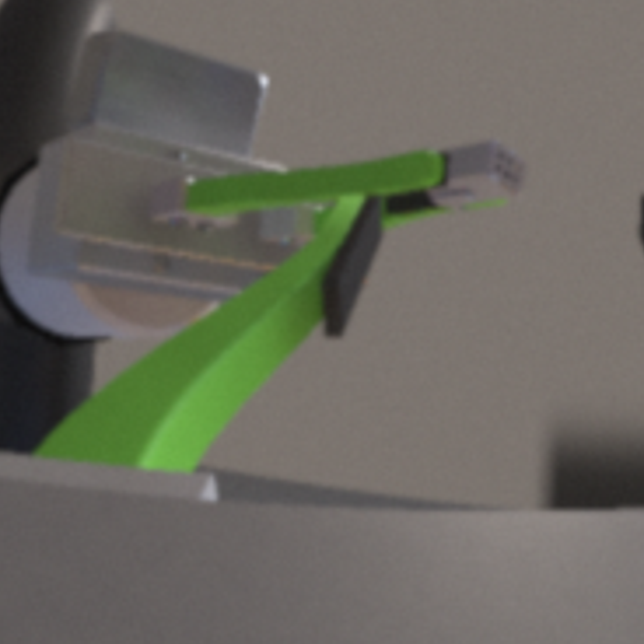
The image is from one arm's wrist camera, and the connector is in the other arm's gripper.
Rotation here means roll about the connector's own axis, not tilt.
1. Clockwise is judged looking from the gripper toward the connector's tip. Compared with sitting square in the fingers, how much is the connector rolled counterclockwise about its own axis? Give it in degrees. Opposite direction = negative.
17
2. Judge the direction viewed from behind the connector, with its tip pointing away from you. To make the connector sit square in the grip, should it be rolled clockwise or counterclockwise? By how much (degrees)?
Clockwise, 17°
